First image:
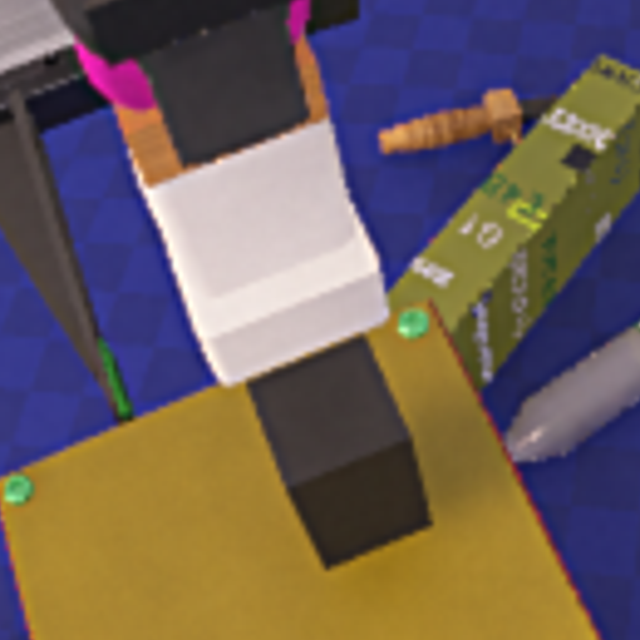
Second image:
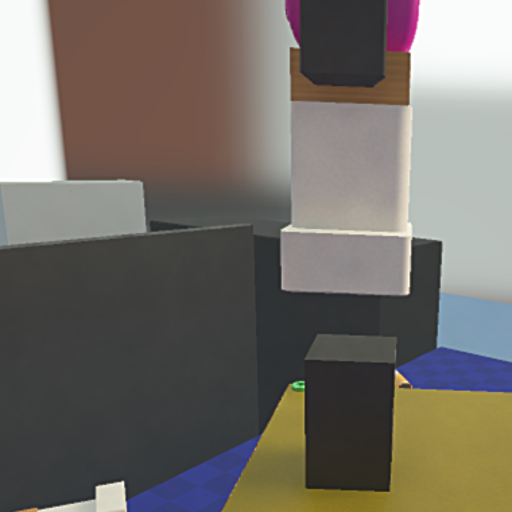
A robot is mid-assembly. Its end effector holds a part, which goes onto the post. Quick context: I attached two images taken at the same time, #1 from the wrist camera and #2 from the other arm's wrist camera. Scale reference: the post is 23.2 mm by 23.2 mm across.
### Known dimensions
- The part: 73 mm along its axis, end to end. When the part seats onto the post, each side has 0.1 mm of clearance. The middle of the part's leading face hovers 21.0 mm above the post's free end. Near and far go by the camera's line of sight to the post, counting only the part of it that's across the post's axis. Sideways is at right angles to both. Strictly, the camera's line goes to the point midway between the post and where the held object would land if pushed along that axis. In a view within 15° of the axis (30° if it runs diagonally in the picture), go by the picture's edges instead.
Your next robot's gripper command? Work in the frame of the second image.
Shift the part 1.1 mm to the right and 11.9 mm further from the camera. Then push it straight on.

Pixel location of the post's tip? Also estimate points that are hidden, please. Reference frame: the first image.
(325, 408)

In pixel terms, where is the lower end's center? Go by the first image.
(280, 286)

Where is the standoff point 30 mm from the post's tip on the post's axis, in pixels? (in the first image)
(291, 310)

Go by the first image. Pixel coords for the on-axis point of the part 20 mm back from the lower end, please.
(253, 208)

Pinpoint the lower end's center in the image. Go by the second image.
(350, 281)

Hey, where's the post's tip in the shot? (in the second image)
(353, 347)

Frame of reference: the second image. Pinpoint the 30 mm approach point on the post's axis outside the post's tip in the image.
(355, 238)

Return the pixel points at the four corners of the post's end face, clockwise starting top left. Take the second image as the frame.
(317, 333), (396, 337), (394, 363), (304, 359)

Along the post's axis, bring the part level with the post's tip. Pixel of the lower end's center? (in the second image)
(349, 361)

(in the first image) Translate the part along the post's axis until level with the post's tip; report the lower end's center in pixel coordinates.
(304, 354)
